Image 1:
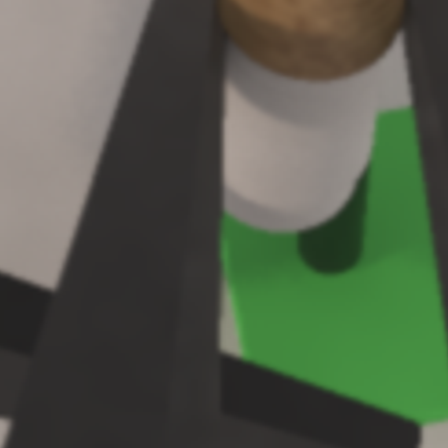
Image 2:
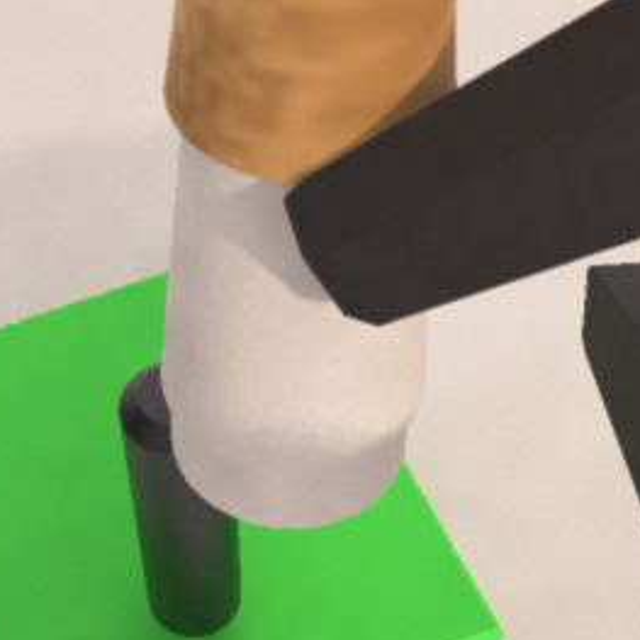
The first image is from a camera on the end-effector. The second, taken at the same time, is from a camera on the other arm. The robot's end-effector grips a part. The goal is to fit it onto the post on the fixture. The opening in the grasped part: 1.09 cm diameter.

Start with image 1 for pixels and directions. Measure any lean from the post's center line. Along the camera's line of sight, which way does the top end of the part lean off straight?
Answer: Toward the camera
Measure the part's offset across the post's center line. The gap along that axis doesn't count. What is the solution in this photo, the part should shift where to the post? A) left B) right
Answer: B
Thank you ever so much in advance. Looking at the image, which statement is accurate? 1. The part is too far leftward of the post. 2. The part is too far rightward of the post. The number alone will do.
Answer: 1
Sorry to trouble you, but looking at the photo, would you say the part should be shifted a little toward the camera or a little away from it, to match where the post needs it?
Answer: away
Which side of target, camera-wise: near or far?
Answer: Near.
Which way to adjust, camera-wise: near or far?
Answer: Far.
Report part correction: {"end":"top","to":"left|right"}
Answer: {"end":"top","to":"left"}
